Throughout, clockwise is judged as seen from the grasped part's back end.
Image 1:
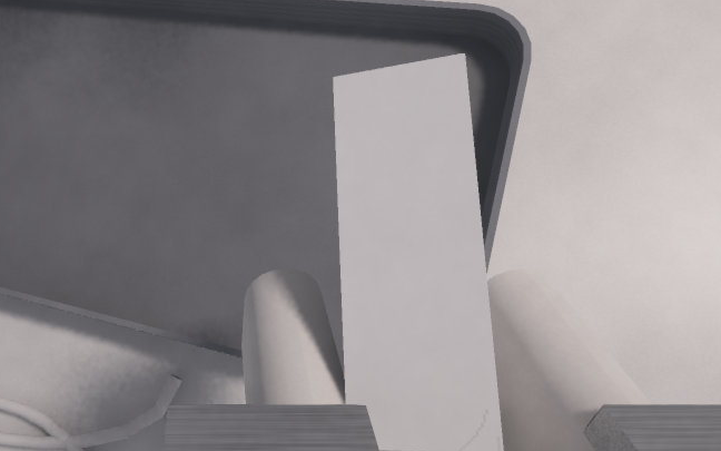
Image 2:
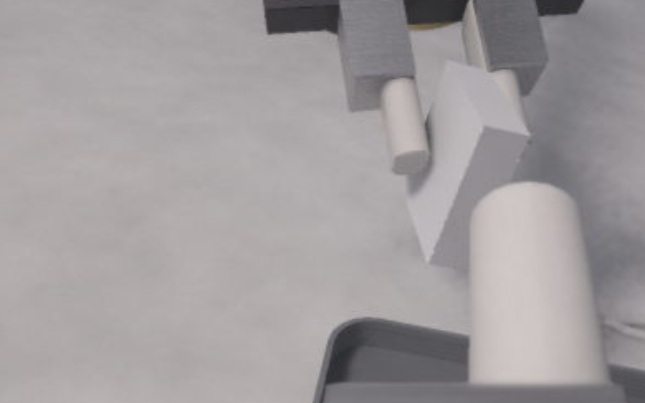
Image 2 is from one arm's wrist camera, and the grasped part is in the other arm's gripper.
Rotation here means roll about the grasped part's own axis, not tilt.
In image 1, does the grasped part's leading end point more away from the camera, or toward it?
away
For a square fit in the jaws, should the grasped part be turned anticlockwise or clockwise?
clockwise
